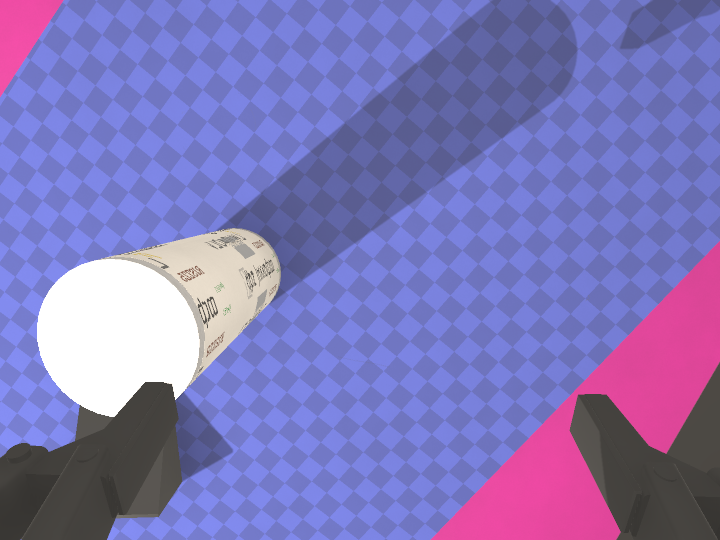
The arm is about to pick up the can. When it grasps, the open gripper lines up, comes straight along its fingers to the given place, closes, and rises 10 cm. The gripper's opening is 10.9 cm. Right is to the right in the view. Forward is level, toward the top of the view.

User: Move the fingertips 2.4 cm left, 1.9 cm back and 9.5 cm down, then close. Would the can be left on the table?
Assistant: Yes

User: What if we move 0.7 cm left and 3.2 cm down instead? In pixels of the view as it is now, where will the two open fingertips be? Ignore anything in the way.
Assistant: (193, 360) and (512, 368)

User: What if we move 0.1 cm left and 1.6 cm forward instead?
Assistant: (168, 344) and (572, 354)

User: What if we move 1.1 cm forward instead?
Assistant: (173, 361) and (575, 371)

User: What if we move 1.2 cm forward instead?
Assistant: (173, 359) and (576, 370)
